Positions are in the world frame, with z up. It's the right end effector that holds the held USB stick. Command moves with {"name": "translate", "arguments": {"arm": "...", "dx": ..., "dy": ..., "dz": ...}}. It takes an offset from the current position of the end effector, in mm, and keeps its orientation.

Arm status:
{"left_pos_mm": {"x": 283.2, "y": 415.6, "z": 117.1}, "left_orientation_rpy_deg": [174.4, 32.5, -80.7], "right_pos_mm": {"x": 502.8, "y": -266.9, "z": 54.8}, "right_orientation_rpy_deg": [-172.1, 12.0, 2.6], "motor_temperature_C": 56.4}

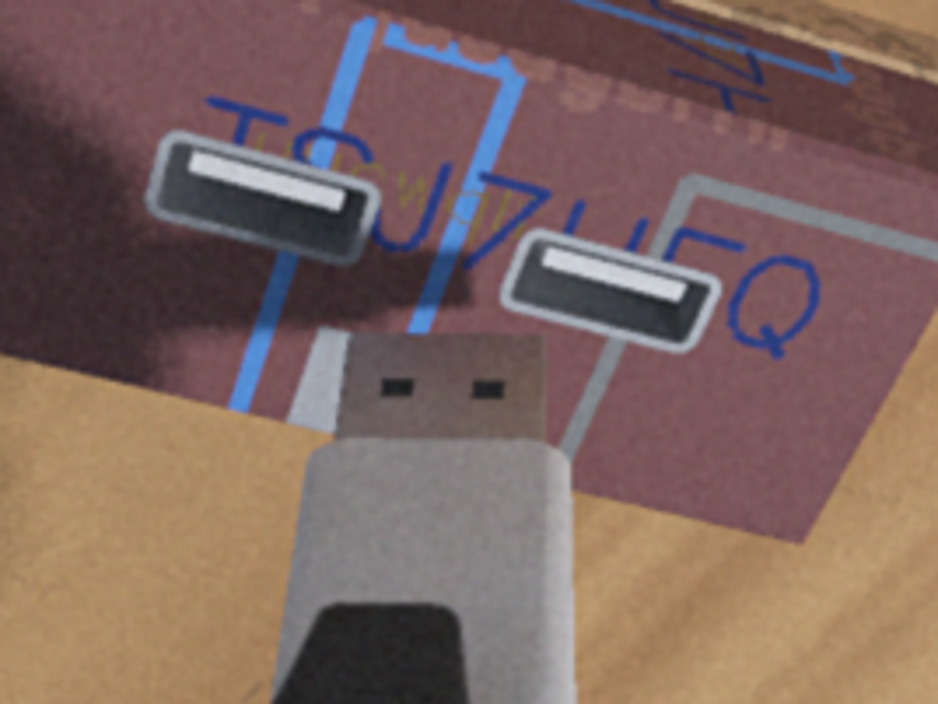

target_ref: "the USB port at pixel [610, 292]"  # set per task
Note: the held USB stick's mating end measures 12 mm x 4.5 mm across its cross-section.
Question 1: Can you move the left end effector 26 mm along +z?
{"name": "translate", "arguments": {"arm": "left", "dx": 0.0, "dy": 0.0, "dz": 26.0}}
